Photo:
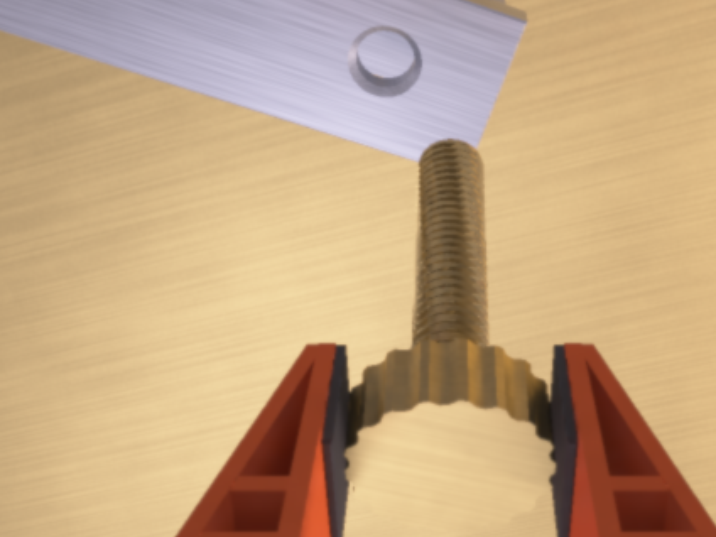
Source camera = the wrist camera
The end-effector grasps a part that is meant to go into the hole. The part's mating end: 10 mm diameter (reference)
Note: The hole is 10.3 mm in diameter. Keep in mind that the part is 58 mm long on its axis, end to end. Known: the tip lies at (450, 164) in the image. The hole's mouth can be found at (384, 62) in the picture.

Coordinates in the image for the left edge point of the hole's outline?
(355, 60)

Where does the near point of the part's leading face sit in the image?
(453, 137)

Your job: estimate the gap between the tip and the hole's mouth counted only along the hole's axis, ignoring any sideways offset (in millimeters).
35.7 mm

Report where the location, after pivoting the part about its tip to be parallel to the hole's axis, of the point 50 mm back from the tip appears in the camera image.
(449, 370)

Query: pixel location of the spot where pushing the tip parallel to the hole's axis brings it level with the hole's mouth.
(450, 71)

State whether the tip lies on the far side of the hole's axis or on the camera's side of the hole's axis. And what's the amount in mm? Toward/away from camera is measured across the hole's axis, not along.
Far side, 0.6 mm

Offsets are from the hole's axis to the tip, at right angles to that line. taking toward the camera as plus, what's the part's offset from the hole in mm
-0.6 mm

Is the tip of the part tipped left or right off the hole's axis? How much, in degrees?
Left, 1°

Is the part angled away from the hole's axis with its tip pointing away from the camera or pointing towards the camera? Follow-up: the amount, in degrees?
Towards, 9°
